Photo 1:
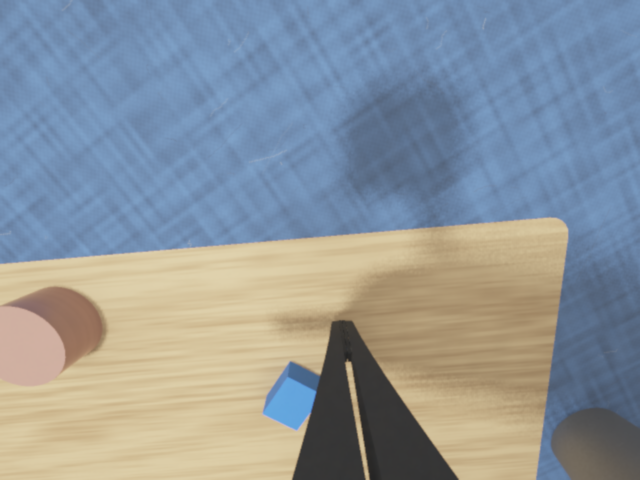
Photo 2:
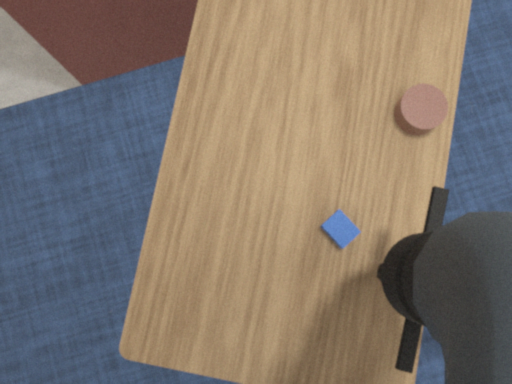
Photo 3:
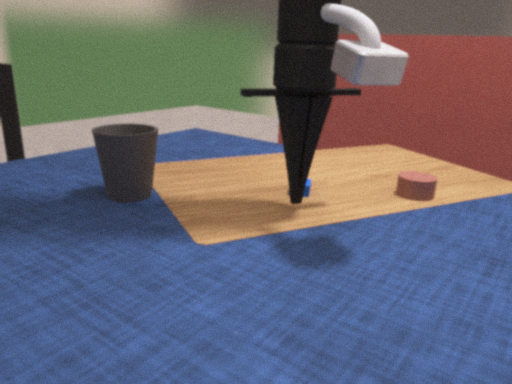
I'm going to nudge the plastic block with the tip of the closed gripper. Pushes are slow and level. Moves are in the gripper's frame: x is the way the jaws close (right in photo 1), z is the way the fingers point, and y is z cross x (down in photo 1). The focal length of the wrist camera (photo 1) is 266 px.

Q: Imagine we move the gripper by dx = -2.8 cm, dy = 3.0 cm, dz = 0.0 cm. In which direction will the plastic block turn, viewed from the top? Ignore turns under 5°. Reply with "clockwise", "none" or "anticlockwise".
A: anticlockwise

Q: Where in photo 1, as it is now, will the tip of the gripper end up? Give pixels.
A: [291, 375]

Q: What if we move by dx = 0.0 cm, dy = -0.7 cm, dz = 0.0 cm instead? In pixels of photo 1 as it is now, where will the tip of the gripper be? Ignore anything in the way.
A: [341, 311]
